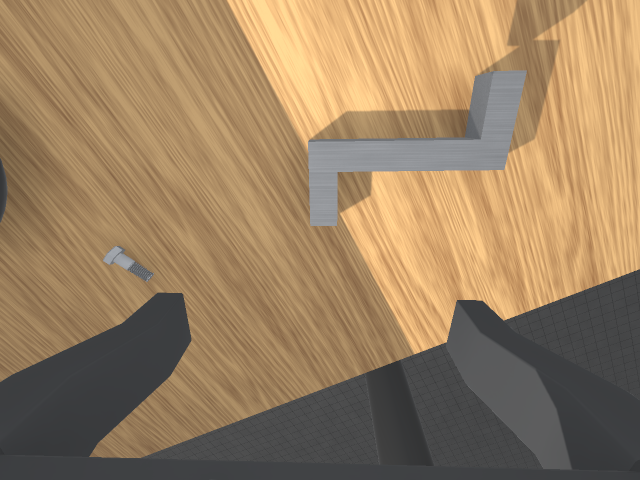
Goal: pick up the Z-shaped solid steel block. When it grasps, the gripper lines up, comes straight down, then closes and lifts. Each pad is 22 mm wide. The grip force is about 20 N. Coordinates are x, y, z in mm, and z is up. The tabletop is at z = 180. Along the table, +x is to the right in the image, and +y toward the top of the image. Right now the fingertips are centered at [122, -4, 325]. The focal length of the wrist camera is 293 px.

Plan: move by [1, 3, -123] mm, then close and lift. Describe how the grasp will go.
It slips out of the fingers as they lift.
